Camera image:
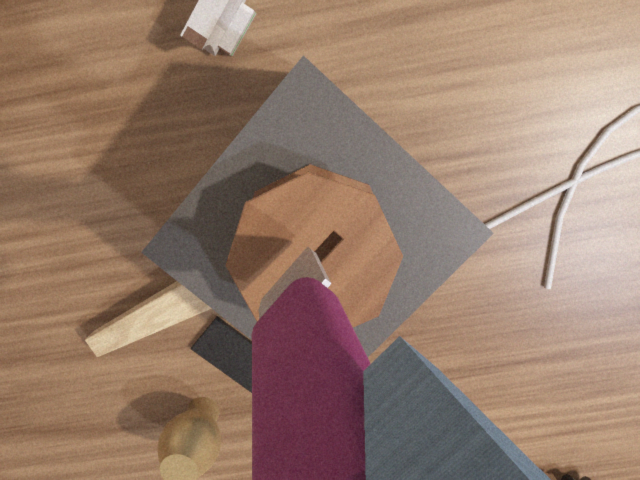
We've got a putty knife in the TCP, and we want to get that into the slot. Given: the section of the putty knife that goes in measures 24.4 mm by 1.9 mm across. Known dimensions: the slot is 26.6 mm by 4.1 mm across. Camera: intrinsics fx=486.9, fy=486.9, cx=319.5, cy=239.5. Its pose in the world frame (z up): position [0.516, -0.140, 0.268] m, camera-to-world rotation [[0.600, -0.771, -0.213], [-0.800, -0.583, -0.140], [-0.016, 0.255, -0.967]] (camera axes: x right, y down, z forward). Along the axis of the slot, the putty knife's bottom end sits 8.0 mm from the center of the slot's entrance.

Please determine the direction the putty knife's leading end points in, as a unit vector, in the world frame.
[-0.11, 0.11, -0.99]

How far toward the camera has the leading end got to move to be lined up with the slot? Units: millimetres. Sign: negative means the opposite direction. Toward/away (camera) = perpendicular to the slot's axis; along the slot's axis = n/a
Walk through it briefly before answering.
Leading end at (285, 273), slot at (311, 263)
Gap along the axis ≈ 8.0 mm
Pushed straight in, it lands at (287, 266)
Its miss has a component of 6.5 px away from the camera
Scale that way ≈ 2.86 px/mm
Offset = 6.5 / 2.86 = 2.3 mm
Final answer: +2.3

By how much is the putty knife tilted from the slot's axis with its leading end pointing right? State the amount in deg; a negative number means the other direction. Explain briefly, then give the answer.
Leading end at (285, 273)
50 mm back along its center line: (300, 341)
If it were straight, that would be at (265, 347)
The difference has a component of 33.2 px right
At about 4.58 px/mm, that's 33.2 / 4.58 = 7.2 mm
Its tail end leans asin(7.2 / 50) = 8° that way, so its leading end points left
Final answer: -8

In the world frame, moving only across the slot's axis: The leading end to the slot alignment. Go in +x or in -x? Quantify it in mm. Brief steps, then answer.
Move right ≈ 7.7 mm, along [0.44, -0.90, 0.00]
Move away from the camera ≈ -2.3 mm, along [-0.90, -0.44, 0.00]
x: 7.7 × 0.44 + -2.3 × -0.9 = 5.5 mm
Final answer: +x, 5.5 mm

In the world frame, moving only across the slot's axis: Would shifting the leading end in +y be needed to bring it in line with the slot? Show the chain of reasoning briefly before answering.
Move right ≈ 7.7 mm, along [0.44, -0.90, 0.00]
Move away from the camera ≈ -2.3 mm, along [-0.90, -0.44, 0.00]
y: 7.7 × -0.9 + -2.3 × -0.44 = -5.9 mm
Final answer: no

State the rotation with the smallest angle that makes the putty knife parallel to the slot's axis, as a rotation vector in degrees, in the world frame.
[-6, -6, 0]
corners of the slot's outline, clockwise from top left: (333, 230), (342, 239), (290, 295), (280, 288)
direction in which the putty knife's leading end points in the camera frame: [-0.14, -0.23, 0.96]
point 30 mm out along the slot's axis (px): (307, 297)
